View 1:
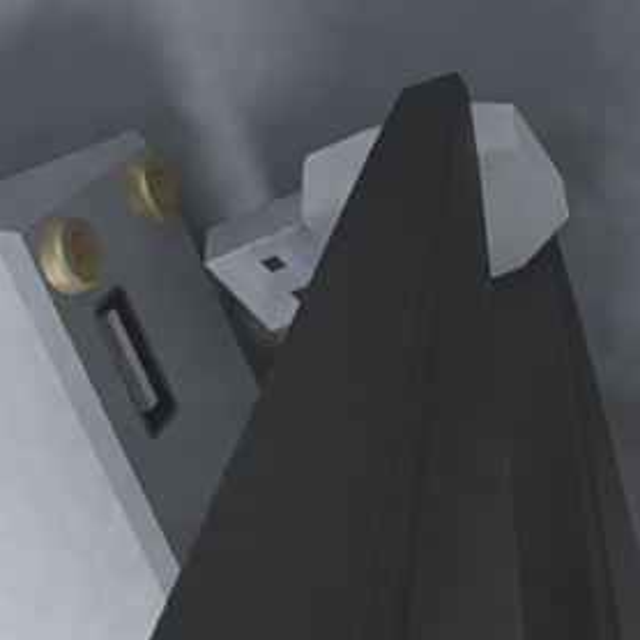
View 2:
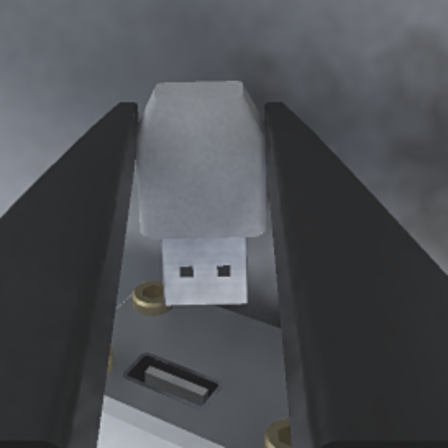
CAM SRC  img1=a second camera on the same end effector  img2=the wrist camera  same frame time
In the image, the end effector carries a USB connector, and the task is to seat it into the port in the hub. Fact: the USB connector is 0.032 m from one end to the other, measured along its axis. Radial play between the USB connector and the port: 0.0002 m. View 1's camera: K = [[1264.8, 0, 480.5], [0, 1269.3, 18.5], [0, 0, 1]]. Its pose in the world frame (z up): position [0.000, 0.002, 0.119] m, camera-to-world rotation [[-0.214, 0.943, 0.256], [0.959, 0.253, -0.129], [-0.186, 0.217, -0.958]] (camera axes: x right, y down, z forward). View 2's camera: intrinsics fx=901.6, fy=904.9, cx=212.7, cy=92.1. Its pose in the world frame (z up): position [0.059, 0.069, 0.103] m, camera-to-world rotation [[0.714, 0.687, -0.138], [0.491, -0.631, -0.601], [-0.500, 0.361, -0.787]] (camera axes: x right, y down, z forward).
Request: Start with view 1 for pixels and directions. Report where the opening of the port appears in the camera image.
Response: (136, 360)
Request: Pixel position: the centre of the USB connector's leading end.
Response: (239, 280)
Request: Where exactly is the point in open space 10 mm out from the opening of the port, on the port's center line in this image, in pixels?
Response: (230, 330)
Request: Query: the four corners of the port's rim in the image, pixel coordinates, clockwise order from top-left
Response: (94, 312), (119, 288), (175, 407), (152, 435)
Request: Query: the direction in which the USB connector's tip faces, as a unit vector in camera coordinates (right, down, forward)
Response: [-0.90, 0.38, 0.22]
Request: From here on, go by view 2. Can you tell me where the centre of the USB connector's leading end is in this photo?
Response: (206, 296)
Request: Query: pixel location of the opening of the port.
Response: (172, 380)
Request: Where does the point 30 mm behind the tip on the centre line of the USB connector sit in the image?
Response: (199, 105)
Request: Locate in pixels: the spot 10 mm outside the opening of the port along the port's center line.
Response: (170, 321)
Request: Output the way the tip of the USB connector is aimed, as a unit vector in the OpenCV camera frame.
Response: [0.03, 0.93, 0.36]
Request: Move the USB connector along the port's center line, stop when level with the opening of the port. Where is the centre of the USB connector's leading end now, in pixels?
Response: (207, 332)
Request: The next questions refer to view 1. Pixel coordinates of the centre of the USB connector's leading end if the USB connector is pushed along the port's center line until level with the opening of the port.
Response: (182, 299)
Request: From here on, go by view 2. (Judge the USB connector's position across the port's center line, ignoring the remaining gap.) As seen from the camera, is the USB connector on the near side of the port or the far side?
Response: far
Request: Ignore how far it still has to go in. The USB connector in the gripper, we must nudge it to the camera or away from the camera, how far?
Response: To the camera, 9.8 mm.
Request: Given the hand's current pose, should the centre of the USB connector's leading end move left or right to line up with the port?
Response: left
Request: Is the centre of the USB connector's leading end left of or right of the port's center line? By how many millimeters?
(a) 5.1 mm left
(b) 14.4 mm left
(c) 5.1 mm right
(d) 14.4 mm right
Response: c
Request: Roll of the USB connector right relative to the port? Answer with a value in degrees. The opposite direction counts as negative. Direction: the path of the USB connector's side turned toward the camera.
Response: 30
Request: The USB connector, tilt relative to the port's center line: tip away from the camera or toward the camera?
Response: toward
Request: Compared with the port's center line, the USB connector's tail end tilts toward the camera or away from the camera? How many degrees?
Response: away, 3 deg
